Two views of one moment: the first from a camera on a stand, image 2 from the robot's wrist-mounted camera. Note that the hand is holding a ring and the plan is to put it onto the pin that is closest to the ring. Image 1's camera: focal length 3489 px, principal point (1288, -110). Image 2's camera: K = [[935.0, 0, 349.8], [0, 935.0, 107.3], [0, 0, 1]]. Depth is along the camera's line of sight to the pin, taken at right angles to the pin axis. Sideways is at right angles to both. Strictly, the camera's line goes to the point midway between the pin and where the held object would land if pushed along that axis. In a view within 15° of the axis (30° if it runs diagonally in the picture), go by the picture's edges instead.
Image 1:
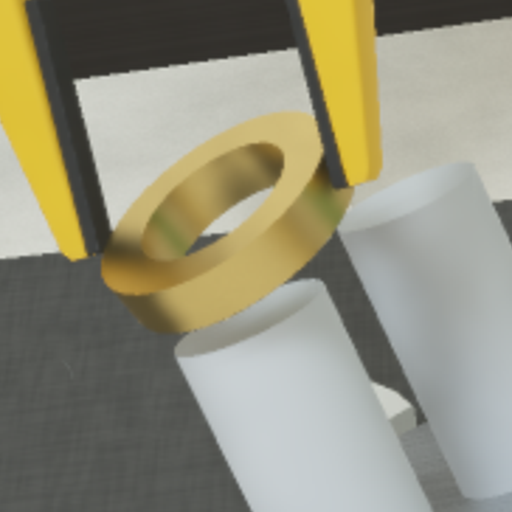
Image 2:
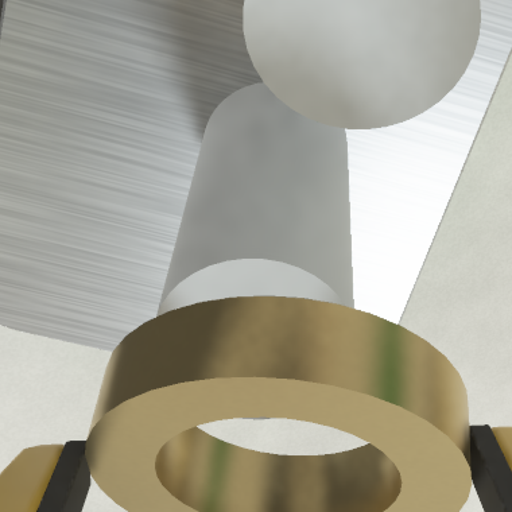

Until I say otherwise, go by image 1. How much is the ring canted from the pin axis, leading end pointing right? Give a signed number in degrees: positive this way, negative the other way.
12
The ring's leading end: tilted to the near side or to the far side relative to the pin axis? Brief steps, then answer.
If it were straight, the ring would be seen about 78° from end-on
It's seen about 64° from end-on
Its tail end leans 78 - 64 = 14° to the near side, so its leading end points to the far side
Final answer: far side
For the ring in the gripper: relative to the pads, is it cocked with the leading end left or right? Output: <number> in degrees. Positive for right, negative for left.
7
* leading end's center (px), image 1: (246, 240)
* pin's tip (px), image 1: (249, 317)
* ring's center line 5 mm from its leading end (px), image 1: (227, 218)
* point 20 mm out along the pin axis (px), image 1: (195, 206)
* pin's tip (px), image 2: (254, 342)
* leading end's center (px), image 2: (286, 400)
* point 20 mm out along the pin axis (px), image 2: (241, 468)
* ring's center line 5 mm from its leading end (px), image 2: (282, 443)
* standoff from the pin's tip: 11.7 mm
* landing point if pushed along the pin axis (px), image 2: (290, 333)
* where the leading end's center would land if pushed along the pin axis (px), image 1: (277, 305)
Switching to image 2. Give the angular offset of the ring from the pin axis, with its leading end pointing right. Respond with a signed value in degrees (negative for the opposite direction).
2
